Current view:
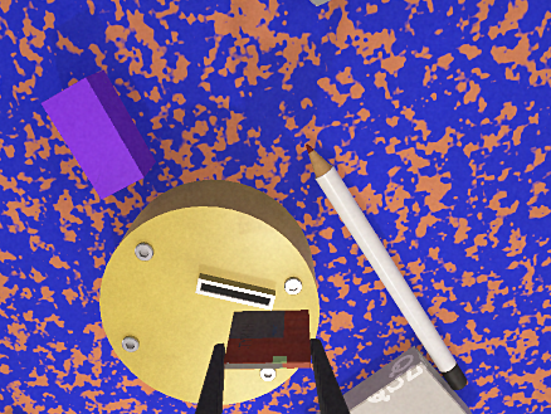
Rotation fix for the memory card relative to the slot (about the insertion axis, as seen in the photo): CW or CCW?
CW
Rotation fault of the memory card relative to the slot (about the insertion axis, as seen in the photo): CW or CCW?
CCW
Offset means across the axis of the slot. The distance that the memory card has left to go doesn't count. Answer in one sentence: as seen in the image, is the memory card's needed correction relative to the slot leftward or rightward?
Its needed correction is leftward.
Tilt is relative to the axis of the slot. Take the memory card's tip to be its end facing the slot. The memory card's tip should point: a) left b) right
a
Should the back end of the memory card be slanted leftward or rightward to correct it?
It should be slanted rightward.
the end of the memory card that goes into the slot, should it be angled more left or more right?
left
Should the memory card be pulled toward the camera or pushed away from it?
pushed
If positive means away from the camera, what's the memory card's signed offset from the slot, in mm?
-3.9 mm
